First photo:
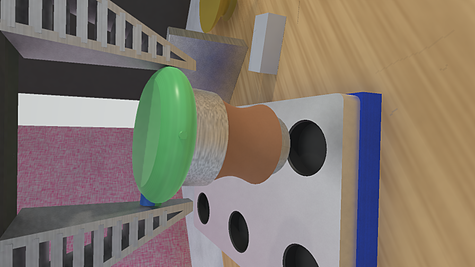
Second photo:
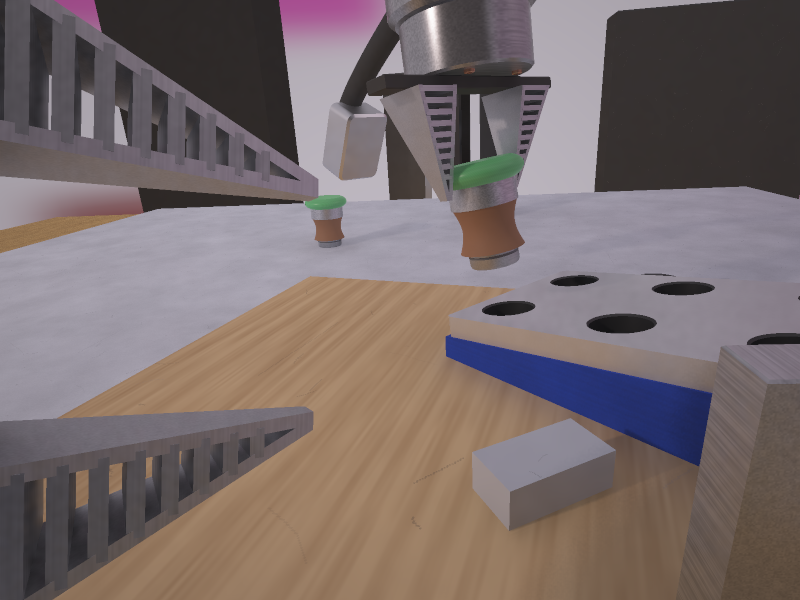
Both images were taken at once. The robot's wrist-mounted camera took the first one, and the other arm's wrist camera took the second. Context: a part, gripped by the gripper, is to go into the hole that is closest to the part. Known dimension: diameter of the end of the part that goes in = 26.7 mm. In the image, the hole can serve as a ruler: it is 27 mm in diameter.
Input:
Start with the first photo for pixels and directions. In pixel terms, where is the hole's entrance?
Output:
(304, 147)
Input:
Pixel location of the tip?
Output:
(270, 145)
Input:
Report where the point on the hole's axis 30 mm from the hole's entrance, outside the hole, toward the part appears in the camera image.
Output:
(256, 148)
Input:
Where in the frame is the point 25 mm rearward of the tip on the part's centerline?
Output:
(221, 140)
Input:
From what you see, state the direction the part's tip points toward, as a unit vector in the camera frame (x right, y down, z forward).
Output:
[0.84, 0.10, 0.54]
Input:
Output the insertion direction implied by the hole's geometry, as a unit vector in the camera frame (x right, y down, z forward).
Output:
[0.86, 0.01, 0.52]
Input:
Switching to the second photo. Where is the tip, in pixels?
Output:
(495, 263)
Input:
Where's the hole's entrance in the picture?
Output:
(508, 307)
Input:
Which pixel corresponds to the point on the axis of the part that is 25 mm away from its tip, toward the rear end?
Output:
(486, 218)
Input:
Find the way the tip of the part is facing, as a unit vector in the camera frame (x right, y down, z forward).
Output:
[0.23, 0.94, 0.26]
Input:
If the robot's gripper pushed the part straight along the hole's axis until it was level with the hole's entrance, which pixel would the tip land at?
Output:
(499, 307)
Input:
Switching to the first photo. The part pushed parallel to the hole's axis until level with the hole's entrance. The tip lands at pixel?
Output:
(310, 144)
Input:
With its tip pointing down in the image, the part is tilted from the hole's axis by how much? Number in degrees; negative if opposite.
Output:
5
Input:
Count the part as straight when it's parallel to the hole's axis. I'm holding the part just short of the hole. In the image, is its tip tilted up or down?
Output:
Down
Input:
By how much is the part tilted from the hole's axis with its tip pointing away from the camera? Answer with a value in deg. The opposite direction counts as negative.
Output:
2
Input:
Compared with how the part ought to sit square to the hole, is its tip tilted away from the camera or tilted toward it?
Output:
Away from the camera
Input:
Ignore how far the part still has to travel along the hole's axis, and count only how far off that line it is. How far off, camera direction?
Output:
5 mm too close to the camera.
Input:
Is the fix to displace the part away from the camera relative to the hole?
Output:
Yes
